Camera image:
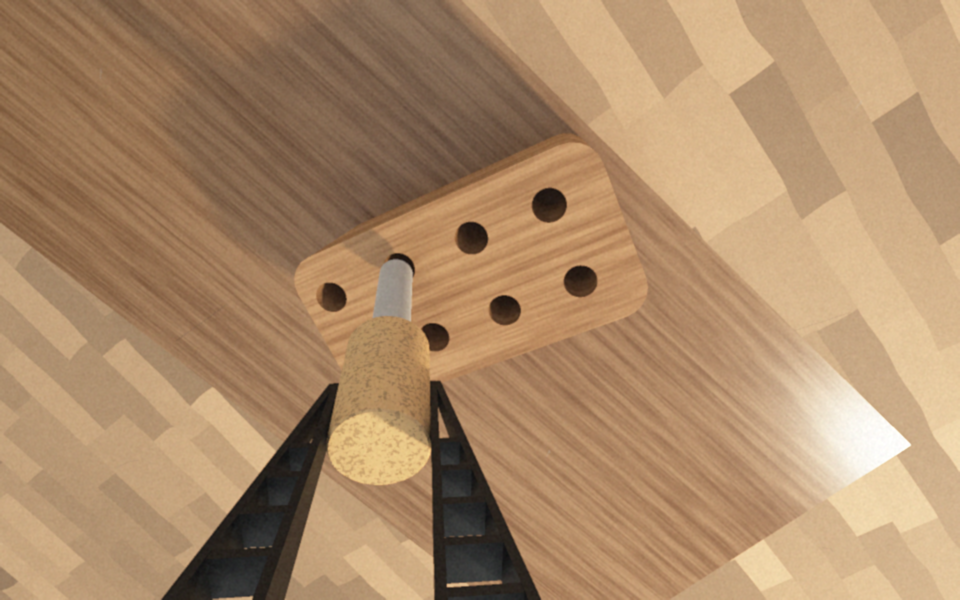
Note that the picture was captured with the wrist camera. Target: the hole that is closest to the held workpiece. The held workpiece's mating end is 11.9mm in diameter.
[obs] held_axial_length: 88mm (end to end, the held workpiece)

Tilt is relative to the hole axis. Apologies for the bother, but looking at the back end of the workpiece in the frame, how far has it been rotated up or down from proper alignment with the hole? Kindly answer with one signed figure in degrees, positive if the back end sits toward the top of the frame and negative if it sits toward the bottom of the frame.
-9°
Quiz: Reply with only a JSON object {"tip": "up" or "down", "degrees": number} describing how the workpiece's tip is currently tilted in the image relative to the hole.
{"tip": "up", "degrees": 9}
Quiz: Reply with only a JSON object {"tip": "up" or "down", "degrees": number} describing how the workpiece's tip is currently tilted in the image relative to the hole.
{"tip": "up", "degrees": 9}
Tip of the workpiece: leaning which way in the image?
Left
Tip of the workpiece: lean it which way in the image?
Right
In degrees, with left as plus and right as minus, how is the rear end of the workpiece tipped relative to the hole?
-12°
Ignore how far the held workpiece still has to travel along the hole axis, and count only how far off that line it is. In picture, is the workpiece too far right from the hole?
Yes
